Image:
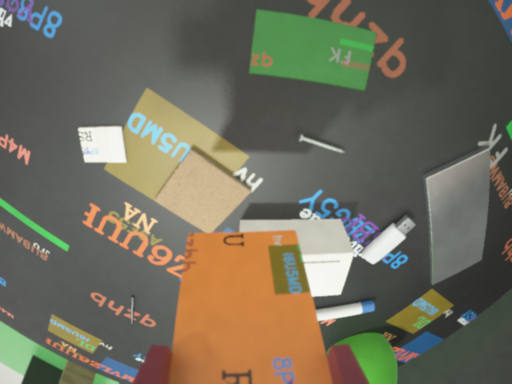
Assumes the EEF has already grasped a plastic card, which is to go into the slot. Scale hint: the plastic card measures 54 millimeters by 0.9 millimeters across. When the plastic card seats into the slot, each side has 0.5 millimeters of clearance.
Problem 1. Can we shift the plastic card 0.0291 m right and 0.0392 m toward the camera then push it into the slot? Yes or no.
No. That move goes the wrong way. Swing the plastic card's back end 3° left and 2° toward the camera, pivoting on its tip. Shift the plastic card 0.0291 m right and 0.0392 m away from the camera. Then slide it straight in.

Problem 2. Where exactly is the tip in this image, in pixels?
(242, 232)

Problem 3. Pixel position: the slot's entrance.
(297, 262)

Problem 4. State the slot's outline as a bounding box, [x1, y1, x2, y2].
[253, 260, 340, 264]

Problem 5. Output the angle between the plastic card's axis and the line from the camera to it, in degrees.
42

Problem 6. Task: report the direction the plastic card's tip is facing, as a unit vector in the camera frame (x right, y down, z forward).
[-0.07, -0.55, 0.83]

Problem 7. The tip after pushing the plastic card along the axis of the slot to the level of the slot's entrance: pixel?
(242, 217)
